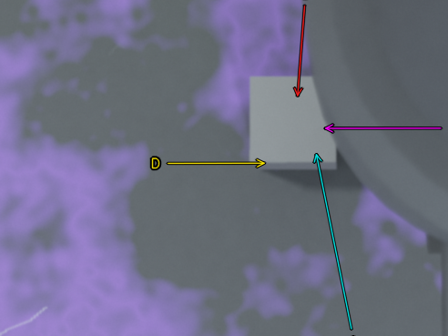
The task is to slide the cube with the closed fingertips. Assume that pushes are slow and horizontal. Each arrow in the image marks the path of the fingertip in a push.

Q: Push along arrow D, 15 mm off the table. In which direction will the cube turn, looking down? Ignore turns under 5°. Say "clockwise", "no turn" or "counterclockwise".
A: counterclockwise

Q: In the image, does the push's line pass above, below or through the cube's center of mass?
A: Below it

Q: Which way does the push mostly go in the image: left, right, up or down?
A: right
